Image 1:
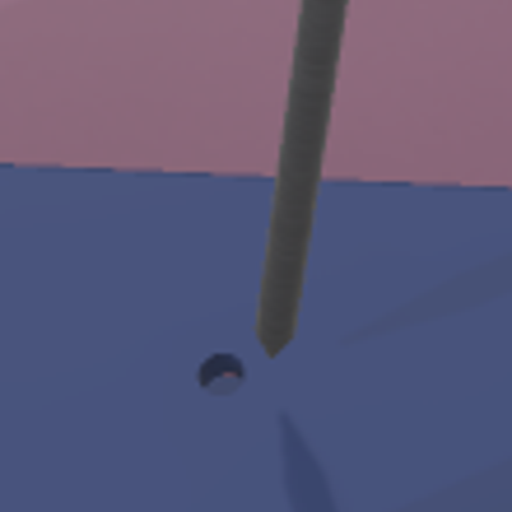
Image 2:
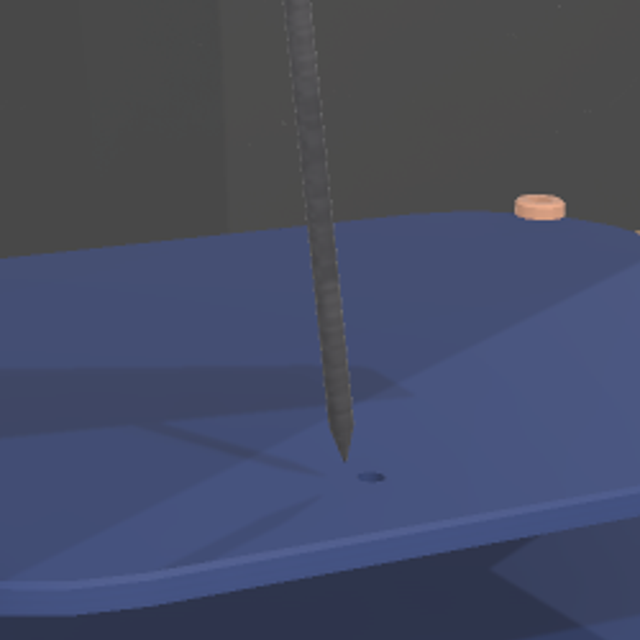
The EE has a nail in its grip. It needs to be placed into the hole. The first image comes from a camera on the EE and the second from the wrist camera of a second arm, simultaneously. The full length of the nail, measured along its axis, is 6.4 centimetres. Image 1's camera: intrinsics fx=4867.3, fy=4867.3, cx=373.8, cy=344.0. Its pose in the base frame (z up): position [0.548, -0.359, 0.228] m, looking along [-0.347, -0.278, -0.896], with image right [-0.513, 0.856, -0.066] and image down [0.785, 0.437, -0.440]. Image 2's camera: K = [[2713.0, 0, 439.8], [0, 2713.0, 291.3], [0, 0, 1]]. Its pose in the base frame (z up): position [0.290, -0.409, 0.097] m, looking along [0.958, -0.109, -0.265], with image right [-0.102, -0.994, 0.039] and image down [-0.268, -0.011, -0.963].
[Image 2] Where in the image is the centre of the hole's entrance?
[371, 477]

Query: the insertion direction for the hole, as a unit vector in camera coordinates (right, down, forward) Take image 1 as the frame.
[0.07, 0.44, 0.90]

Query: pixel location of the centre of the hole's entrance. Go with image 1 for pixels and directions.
[221, 374]

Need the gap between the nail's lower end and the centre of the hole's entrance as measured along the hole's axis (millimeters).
1.7 mm

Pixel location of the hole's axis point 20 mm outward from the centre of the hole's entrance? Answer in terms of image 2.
[380, 211]

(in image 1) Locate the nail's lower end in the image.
[271, 356]

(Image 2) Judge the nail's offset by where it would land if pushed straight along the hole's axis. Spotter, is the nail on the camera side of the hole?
Yes

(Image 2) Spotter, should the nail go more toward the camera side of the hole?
No

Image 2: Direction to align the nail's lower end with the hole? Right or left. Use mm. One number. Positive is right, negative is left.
1.9

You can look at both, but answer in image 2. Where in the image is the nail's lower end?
[345, 460]

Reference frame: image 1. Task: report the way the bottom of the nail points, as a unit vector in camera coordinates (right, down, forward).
[-0.08, 0.43, 0.90]

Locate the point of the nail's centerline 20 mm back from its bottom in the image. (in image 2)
[317, 199]

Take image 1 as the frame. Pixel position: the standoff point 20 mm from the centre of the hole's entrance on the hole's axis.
[176, 165]

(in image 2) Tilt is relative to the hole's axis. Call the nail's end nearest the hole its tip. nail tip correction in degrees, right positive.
-7

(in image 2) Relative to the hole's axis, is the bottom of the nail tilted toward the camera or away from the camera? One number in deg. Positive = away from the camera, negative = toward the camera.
5

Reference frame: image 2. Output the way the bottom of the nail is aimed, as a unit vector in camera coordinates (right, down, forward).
[0.08, 0.93, 0.34]

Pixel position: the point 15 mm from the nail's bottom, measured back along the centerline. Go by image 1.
[294, 202]

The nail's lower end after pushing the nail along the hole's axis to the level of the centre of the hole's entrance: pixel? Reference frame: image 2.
[344, 482]

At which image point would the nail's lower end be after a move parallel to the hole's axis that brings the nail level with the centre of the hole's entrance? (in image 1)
[274, 372]

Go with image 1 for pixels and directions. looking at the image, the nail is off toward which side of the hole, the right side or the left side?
the right side

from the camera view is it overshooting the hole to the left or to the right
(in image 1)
to the right
